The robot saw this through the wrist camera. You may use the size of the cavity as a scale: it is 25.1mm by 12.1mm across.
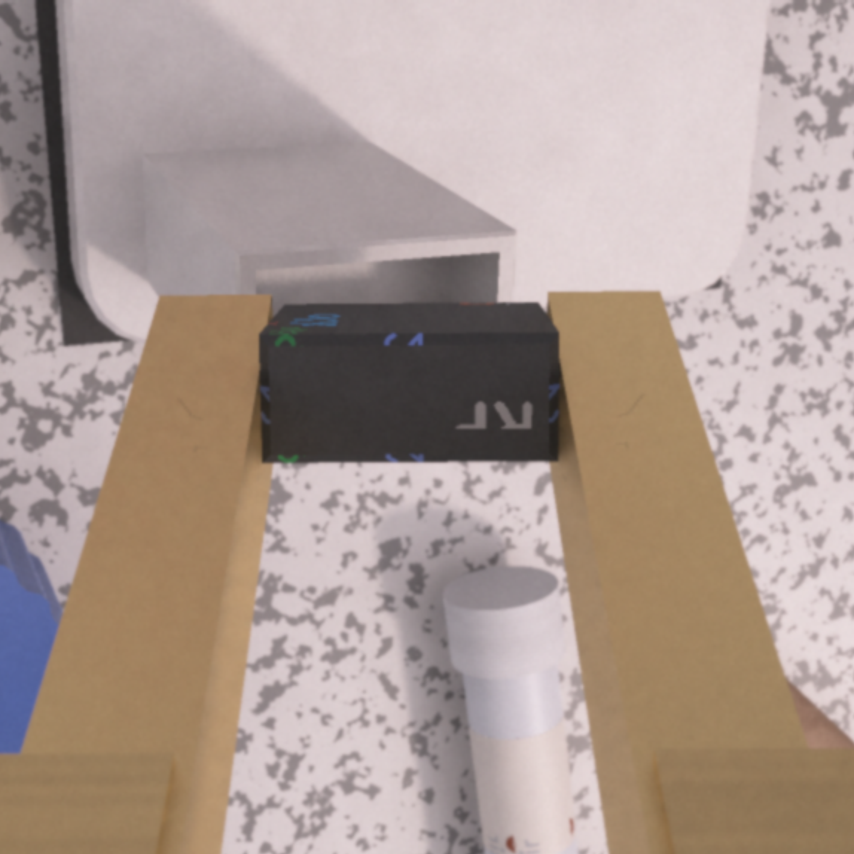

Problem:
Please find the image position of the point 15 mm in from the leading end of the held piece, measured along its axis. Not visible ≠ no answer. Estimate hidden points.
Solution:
(410, 381)

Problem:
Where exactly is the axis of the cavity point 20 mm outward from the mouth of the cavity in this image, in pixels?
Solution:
(453, 386)

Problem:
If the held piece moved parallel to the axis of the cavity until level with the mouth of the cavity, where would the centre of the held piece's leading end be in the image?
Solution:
(372, 320)

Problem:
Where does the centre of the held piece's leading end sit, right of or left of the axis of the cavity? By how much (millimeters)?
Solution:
0.8 mm left

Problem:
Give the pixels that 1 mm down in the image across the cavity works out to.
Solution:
9.7

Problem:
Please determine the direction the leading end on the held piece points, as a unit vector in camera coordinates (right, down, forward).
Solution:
[0.02, -0.18, 0.98]

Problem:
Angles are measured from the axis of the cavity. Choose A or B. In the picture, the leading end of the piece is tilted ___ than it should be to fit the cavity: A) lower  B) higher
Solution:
A

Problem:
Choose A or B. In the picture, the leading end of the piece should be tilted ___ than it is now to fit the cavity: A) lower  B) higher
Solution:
B

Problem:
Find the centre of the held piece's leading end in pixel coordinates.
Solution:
(412, 356)

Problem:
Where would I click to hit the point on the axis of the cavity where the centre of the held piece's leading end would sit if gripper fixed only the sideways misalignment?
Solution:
(420, 356)

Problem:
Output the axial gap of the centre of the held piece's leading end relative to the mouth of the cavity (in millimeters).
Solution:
11.5

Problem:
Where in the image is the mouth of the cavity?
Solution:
(380, 320)
